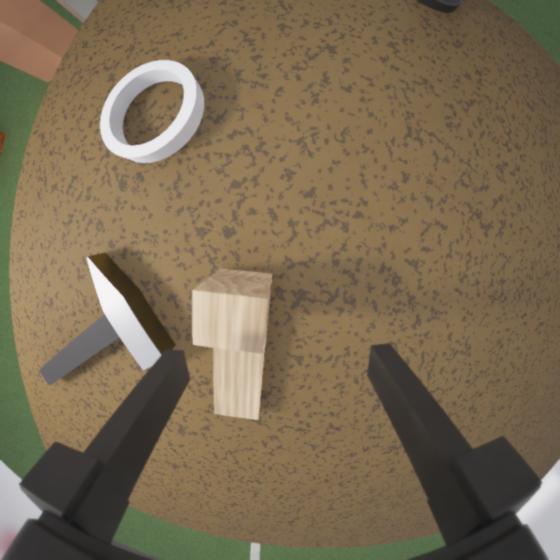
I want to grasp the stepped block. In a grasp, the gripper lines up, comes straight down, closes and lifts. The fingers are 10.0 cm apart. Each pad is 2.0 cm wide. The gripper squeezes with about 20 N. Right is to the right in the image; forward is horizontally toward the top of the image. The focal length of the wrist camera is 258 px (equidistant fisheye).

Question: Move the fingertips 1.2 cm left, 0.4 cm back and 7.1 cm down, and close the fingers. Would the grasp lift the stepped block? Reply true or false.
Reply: true

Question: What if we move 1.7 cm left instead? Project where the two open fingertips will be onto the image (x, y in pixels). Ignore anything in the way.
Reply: (161, 361) and (338, 360)

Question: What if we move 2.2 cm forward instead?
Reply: (182, 329) and (373, 323)

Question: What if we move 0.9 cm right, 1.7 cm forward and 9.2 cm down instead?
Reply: (231, 291) and (347, 287)

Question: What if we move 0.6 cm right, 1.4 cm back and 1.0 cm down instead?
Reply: (205, 376) and (369, 371)

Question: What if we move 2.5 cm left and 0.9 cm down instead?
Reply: (155, 352) and (320, 353)

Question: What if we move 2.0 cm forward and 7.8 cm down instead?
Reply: (217, 293) and (340, 289)

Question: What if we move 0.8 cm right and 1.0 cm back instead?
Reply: (204, 380) and (379, 373)

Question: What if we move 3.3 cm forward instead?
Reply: (180, 308) and (375, 301)
